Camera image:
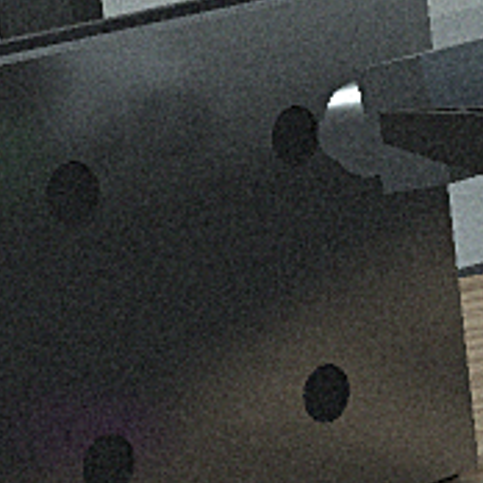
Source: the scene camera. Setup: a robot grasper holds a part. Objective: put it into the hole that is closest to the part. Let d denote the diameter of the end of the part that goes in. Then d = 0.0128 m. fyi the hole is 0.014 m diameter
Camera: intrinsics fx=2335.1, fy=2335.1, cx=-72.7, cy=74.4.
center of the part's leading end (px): [338, 133]
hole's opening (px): [295, 135]
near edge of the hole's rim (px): [273, 133]
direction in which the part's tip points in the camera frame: [-0.44, 0.14, 0.89]
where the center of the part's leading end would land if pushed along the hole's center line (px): [264, 126]
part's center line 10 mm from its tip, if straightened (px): [366, 136]
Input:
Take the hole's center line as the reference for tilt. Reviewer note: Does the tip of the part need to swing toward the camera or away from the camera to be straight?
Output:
The tip needs to swing 5° toward the camera.
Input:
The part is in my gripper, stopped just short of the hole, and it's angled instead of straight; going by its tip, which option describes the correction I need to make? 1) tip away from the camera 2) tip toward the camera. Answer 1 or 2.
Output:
2
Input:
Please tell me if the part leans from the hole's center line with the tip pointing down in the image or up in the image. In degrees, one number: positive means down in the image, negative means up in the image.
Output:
10
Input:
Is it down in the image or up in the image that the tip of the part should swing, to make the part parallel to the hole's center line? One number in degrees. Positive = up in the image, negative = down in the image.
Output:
10
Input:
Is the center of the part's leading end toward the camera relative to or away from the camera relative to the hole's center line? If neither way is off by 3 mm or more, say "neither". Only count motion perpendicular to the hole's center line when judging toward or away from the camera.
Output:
toward
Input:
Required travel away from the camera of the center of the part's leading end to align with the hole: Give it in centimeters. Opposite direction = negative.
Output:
1.0
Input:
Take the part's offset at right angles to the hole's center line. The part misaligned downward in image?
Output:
No
